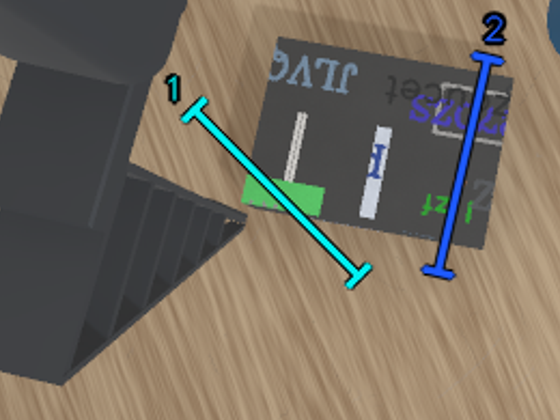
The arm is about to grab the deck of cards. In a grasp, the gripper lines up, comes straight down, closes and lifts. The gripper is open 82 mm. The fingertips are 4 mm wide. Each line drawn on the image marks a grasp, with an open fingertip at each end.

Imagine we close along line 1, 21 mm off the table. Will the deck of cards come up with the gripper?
No
